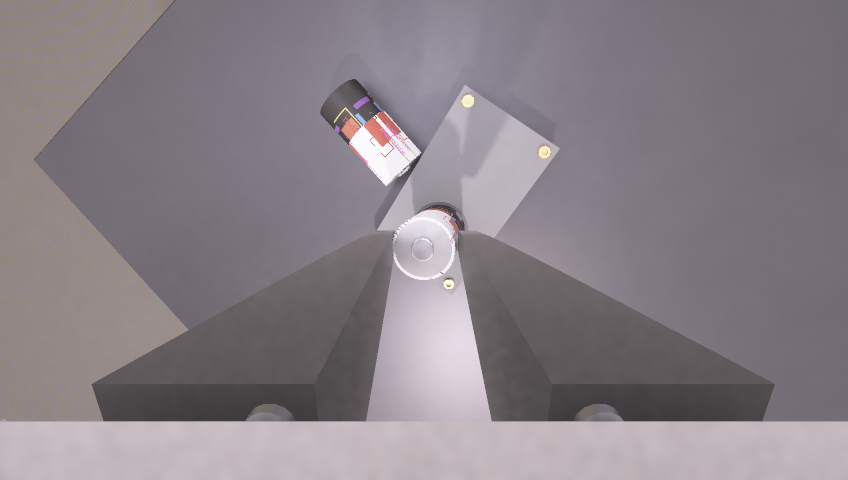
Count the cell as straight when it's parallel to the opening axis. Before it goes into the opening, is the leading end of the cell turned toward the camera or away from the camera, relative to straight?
away
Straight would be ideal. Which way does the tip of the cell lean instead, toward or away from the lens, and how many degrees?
Away from the lens, 5.5°
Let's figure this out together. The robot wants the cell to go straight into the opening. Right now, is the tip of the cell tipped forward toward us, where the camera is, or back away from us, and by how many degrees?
Back away from us, 5.5 degrees.
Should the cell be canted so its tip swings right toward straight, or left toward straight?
Left
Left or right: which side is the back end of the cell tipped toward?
Left
